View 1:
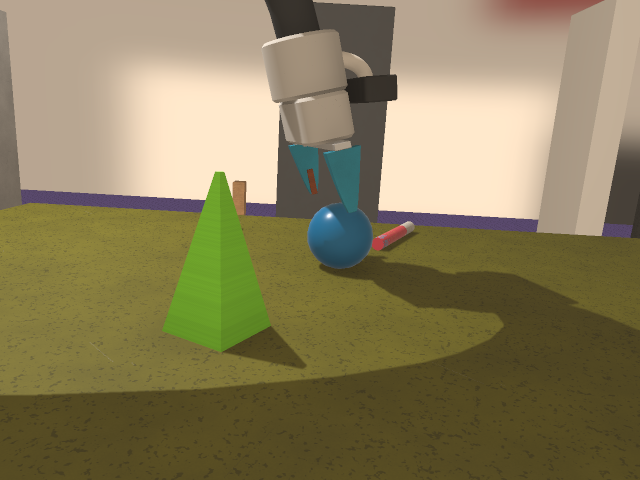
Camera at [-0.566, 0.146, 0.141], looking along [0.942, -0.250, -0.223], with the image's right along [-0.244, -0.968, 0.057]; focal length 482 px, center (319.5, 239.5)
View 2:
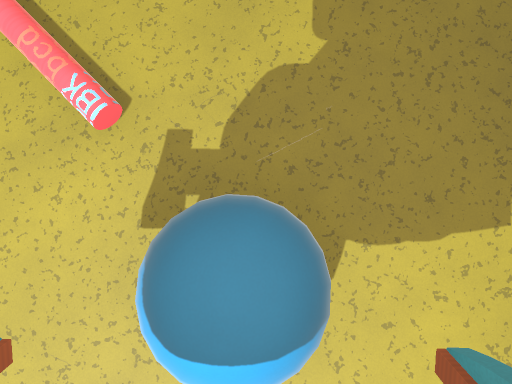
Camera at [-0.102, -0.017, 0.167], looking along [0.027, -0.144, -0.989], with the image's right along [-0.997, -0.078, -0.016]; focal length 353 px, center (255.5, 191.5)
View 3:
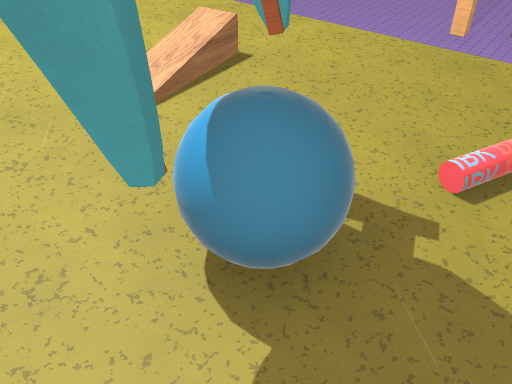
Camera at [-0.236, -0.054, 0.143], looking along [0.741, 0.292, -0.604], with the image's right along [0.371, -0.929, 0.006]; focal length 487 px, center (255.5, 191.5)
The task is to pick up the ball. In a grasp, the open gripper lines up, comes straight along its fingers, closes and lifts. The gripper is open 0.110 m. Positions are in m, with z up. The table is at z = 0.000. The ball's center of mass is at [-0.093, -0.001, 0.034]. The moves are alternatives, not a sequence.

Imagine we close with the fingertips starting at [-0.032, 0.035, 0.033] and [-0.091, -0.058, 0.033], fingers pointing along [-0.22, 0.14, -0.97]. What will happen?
A finger catches its edge, and pushes it aside.

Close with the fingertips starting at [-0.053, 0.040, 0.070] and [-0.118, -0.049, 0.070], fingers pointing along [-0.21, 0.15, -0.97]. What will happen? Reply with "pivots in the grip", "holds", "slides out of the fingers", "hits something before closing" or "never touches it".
never touches it
